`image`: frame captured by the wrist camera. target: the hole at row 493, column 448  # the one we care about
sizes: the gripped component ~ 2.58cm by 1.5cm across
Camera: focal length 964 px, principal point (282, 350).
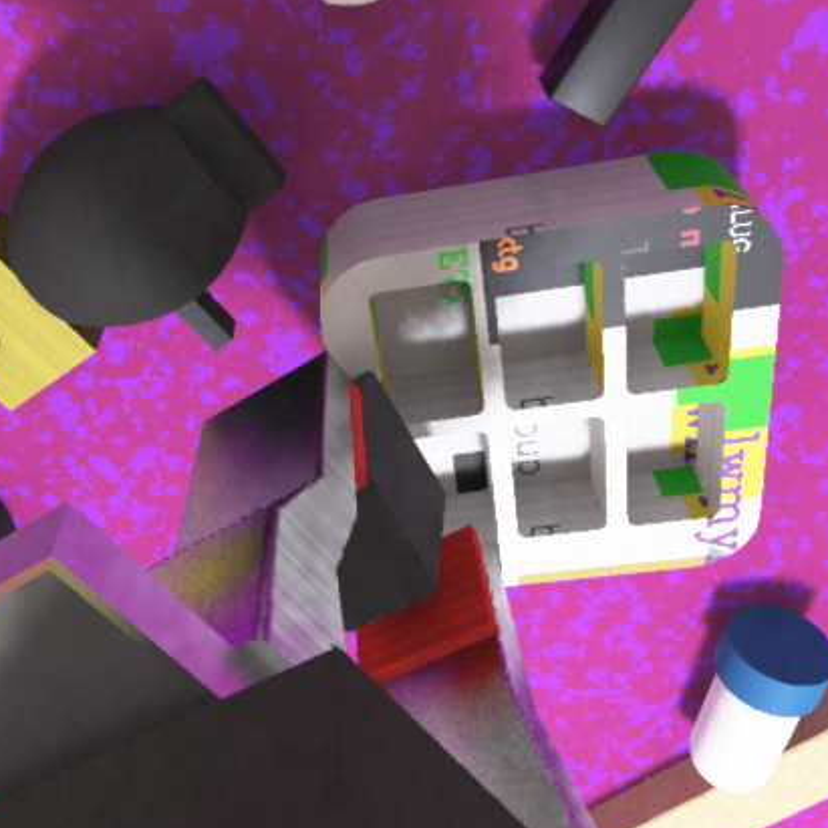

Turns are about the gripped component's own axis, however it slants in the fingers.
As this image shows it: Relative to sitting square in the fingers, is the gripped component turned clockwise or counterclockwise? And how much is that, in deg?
Clockwise, 3°
